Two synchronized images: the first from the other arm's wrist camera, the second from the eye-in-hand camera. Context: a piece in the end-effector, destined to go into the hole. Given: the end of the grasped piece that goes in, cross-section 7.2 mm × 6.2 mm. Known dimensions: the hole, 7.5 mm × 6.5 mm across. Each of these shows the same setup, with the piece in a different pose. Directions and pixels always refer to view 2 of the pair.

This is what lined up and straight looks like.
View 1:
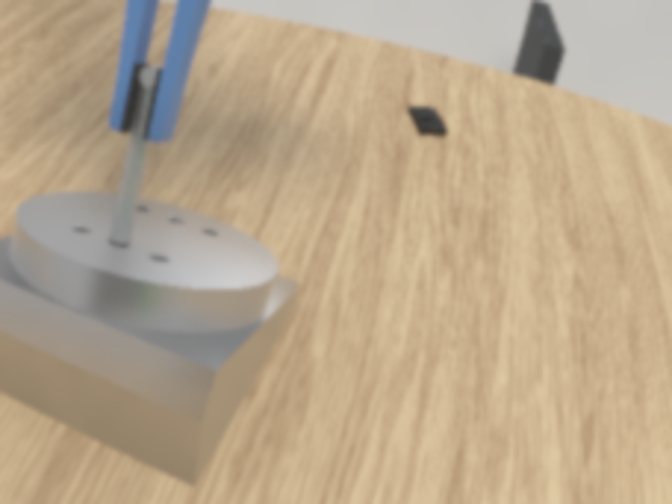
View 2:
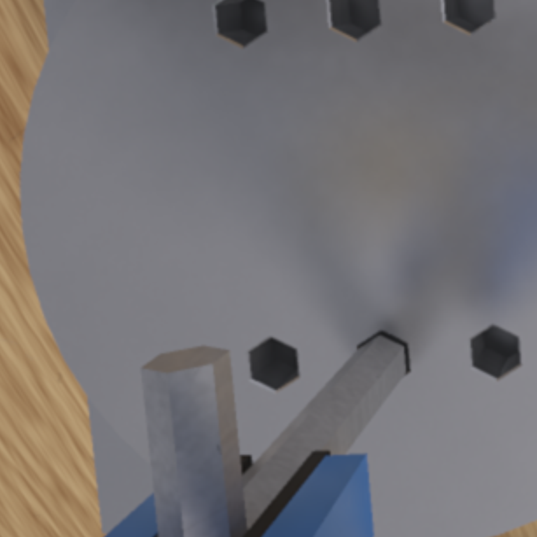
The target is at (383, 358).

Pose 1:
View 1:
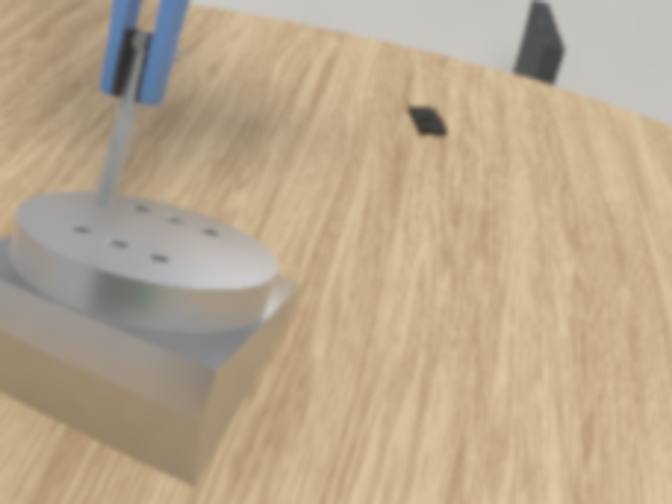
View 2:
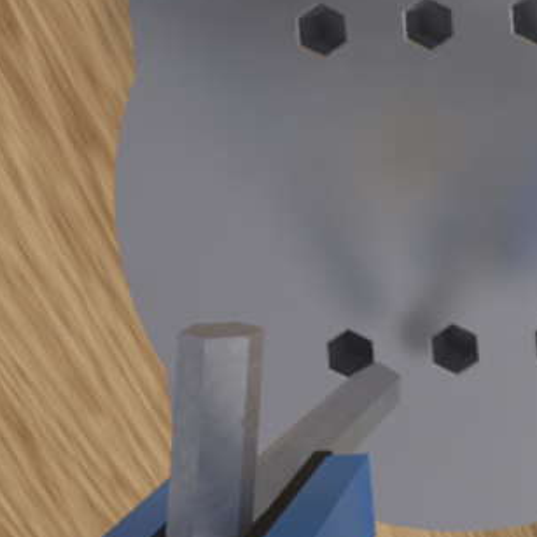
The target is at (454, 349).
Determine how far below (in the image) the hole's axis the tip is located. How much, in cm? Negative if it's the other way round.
0.15
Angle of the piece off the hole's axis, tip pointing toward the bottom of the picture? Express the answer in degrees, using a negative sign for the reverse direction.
6
